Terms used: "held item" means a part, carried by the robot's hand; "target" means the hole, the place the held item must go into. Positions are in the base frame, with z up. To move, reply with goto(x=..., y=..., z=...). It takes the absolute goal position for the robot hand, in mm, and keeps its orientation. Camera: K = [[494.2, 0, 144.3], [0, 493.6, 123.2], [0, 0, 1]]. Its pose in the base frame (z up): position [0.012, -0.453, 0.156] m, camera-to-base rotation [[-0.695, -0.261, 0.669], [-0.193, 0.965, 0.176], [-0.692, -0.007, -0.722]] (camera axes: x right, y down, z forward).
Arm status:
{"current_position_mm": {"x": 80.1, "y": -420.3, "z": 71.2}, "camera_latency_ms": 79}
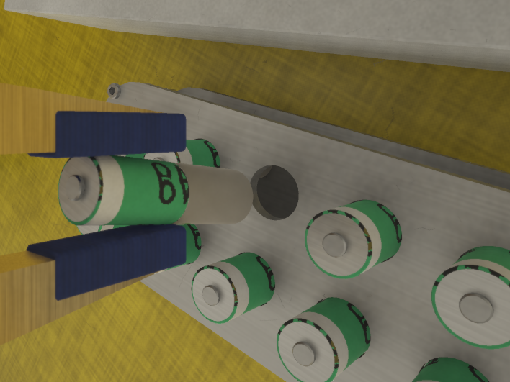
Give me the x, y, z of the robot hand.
{"x": 80.1, "y": -420.3, "z": 71.2}
